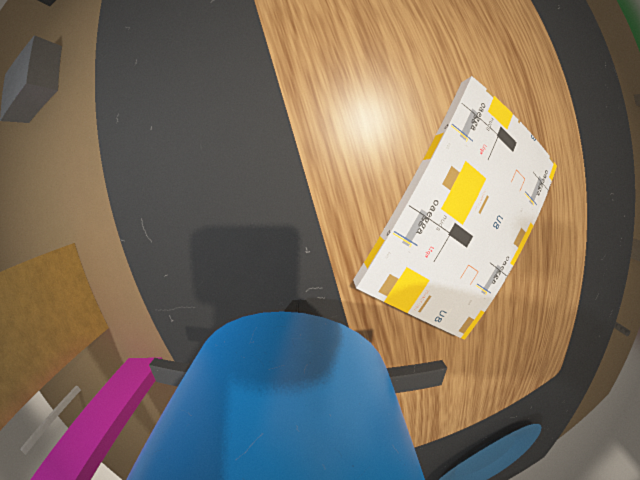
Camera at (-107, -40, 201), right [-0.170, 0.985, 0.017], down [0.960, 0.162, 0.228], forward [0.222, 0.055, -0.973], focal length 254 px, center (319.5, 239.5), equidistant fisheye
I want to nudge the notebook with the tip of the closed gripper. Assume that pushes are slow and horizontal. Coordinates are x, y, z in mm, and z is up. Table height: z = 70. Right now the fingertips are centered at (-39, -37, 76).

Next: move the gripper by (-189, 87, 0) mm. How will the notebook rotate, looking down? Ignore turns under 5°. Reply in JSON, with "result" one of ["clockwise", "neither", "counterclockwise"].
{"result": "neither"}

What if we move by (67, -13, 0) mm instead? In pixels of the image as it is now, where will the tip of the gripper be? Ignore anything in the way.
(267, 386)
